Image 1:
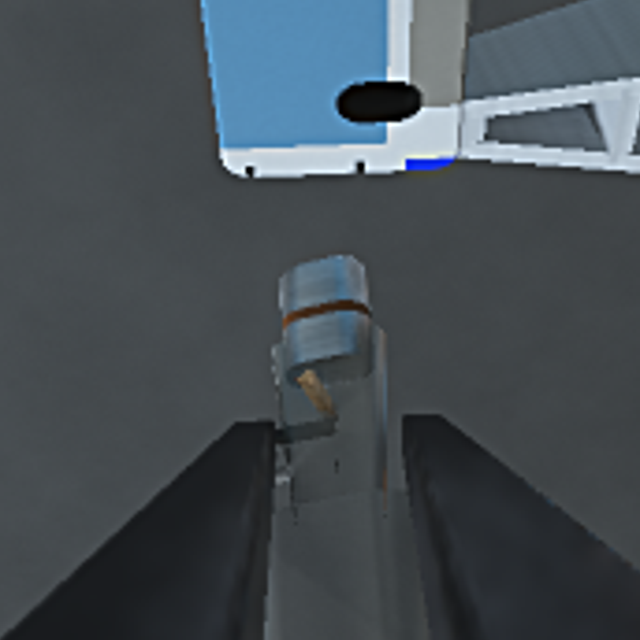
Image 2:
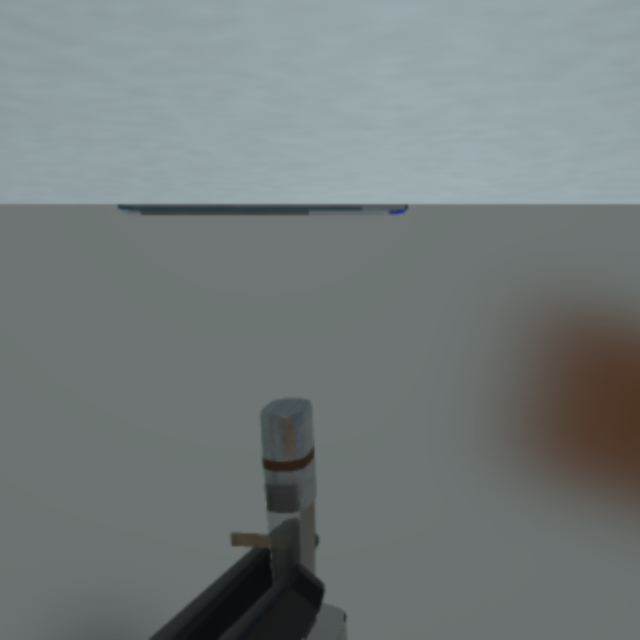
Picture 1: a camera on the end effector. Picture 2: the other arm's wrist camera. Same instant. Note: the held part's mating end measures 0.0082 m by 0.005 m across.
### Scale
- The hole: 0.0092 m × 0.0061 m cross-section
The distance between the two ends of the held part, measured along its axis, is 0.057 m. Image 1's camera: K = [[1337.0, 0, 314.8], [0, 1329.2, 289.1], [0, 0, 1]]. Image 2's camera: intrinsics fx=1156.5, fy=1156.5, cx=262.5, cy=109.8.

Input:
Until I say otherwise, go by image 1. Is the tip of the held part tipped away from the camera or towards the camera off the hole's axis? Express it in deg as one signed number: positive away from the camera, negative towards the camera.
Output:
-3
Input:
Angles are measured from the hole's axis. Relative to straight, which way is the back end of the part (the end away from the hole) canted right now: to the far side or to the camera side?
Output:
Far side
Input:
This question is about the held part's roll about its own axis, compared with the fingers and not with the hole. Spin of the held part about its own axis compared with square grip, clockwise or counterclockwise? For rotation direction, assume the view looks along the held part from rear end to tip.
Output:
counterclockwise
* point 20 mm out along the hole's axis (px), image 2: (296, 392)
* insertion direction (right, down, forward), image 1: [-0.02, -0.80, 0.60]
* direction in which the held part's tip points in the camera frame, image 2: [-0.05, -1.00, 0.01]
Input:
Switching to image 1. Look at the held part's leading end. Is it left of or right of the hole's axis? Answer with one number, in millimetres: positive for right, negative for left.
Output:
-6.5
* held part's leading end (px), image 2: (286, 406)
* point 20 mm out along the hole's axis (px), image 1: (390, 250)
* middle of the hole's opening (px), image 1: (379, 102)
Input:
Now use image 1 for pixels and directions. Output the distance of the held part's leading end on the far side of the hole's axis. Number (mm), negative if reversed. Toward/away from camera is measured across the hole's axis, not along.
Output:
-1.1
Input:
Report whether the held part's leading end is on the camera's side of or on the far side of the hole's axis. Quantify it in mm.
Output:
1.1 mm to the camera's side
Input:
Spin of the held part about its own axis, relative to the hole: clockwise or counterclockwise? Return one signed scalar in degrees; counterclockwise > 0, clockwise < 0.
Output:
17
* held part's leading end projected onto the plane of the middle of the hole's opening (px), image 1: (316, 98)
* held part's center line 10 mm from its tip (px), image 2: (290, 495)
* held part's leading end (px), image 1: (323, 274)
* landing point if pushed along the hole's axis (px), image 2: (286, 200)
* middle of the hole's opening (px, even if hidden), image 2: (296, 206)
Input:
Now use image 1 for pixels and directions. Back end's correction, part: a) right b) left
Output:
b
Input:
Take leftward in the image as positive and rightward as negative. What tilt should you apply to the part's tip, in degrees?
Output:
-2°
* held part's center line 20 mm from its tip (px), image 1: (336, 465)
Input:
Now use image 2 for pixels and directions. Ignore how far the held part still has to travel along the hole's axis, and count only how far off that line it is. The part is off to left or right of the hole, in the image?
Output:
Left
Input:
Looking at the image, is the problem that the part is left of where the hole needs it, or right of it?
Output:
It's left of it.
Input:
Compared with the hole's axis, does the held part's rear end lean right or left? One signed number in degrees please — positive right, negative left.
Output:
3
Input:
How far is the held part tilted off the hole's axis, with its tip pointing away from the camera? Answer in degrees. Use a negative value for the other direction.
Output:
2
